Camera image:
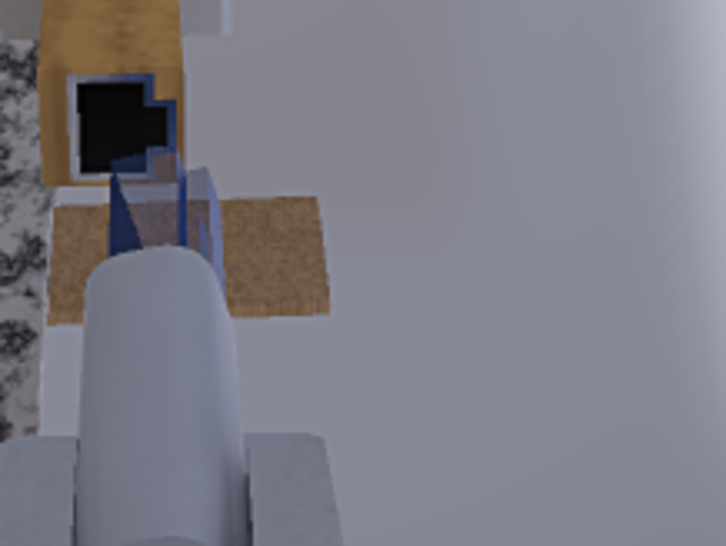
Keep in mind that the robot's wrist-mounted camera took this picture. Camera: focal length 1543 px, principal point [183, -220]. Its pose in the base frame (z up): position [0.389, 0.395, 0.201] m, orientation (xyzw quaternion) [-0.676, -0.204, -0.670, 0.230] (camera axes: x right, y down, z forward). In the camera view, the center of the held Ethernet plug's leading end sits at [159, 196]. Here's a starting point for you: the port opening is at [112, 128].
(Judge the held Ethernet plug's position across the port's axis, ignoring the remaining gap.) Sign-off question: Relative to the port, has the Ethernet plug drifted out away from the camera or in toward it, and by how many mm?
Out away from the camera, 4 mm
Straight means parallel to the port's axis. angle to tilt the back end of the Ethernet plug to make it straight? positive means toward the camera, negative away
-2°
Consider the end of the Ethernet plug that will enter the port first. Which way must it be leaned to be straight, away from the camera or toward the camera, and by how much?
Toward the camera, 2°
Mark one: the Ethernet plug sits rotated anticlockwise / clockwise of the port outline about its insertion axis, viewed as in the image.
anticlockwise
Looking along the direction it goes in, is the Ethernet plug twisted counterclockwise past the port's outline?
Yes.
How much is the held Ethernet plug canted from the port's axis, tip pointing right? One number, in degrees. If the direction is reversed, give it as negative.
+1
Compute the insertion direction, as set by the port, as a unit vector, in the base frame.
[0.45, 0.89, -0.02]
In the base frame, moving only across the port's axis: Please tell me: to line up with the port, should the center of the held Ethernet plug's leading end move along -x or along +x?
-x
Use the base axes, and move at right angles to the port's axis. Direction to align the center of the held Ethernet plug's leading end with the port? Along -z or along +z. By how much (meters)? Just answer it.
-z, 0.004 m
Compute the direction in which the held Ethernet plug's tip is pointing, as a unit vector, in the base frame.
[0.48, 0.88, 0.00]
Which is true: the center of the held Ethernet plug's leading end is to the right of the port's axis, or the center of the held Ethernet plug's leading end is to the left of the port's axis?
right
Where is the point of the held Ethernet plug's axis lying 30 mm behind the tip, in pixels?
[161, 445]
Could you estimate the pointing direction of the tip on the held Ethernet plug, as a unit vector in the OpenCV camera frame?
[-0.02, -0.43, 0.90]
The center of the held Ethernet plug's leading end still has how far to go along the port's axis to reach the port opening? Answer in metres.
0.005 m
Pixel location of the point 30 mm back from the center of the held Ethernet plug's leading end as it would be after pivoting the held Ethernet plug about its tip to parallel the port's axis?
[171, 454]
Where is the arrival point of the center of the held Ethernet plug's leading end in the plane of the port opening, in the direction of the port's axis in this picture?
[158, 160]
